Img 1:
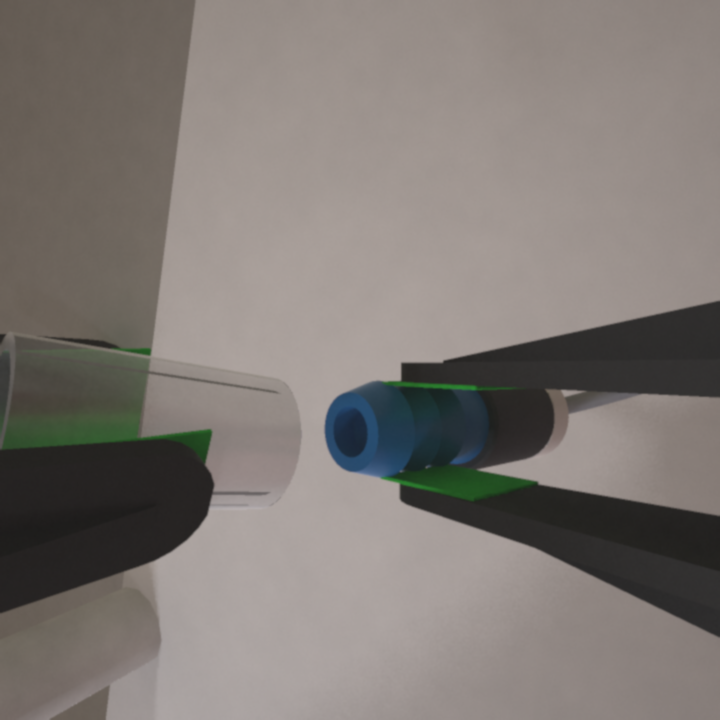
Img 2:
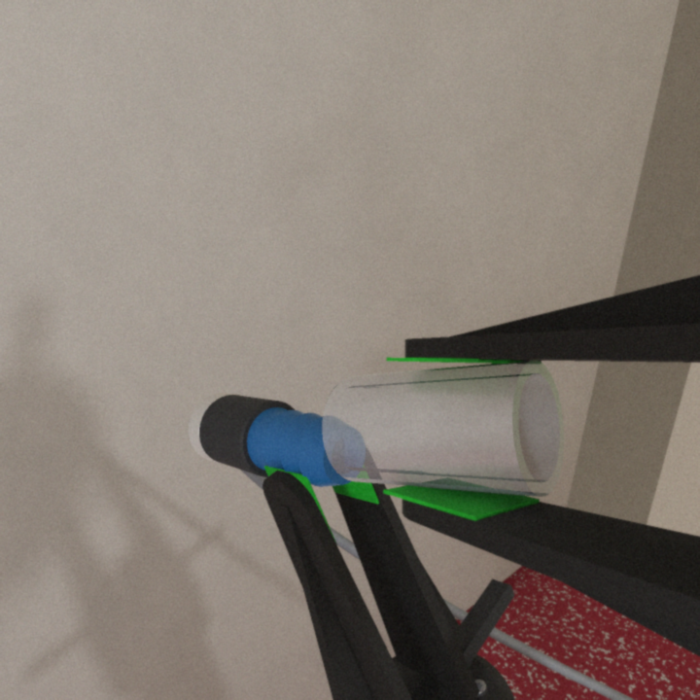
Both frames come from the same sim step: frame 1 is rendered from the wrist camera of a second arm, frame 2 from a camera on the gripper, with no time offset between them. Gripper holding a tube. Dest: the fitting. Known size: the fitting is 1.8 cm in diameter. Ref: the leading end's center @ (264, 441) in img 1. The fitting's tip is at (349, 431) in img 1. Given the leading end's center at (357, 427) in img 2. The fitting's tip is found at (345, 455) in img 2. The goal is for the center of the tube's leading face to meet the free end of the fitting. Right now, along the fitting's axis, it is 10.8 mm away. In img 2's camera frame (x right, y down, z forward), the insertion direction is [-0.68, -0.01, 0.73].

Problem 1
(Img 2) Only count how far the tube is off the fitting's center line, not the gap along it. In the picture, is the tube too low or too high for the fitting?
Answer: It's too high in the picture.

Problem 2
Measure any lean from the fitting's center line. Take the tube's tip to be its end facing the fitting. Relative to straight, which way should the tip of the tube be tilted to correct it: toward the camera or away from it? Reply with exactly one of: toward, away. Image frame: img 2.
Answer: away

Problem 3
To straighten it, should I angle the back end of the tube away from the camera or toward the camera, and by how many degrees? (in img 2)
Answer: Toward the camera, 5 degrees

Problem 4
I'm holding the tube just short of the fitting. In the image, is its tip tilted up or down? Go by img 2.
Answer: Down

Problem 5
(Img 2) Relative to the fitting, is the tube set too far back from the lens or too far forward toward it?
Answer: Too far forward toward the lens, 8 mm.

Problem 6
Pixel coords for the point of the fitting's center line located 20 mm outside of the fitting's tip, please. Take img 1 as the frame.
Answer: (252, 441)

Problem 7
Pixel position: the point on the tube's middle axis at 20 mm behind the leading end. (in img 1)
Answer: (151, 432)

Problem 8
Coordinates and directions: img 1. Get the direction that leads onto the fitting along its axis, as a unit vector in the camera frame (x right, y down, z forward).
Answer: [0.73, 0.02, 0.69]

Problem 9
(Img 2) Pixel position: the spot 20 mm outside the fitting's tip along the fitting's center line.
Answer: (407, 469)

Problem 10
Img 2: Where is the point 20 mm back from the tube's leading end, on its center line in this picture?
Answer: (435, 427)

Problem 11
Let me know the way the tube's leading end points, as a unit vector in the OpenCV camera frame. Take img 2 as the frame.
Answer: [-0.76, 0.10, 0.64]

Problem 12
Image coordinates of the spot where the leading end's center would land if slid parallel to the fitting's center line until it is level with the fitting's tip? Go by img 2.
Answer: (325, 422)

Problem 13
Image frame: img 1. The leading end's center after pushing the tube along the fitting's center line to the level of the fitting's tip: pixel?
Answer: (312, 436)
